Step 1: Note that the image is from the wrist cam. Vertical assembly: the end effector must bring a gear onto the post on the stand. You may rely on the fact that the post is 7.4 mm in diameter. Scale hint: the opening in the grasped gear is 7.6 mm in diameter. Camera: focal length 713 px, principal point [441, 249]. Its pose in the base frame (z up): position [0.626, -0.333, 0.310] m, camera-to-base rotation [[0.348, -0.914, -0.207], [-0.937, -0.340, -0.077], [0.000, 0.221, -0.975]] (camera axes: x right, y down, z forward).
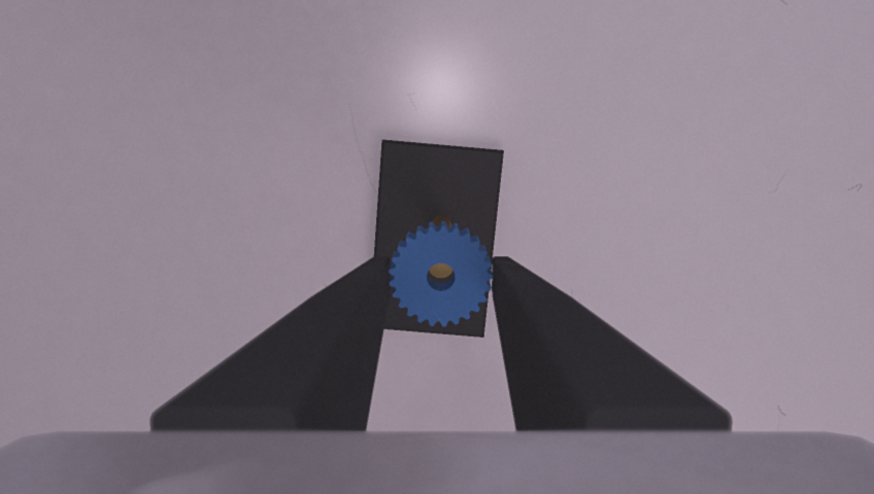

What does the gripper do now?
It's lined up and straight, so slide it straight on.
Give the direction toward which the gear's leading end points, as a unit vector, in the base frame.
[-0.01, 0.00, -1.00]
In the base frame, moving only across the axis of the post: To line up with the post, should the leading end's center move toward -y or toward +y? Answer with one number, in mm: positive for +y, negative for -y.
0
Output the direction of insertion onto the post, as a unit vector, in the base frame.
[0.00, 0.00, -1.00]
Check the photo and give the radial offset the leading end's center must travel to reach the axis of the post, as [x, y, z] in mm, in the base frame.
[0.0, -0.1, 0.0]
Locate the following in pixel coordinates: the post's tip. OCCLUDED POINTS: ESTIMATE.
[440, 265]
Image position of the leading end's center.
[440, 270]
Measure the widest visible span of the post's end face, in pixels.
26
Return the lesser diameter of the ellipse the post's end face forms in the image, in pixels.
25
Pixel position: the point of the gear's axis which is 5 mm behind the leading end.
[440, 274]
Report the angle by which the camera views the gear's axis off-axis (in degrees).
14
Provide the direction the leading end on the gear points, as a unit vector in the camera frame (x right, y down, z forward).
[-0.01, -0.22, 0.98]
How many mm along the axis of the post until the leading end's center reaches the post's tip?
Hard to tell when looking along the axis: probably 0 to 20 mm. A side view would help.
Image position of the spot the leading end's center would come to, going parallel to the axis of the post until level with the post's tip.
[440, 265]
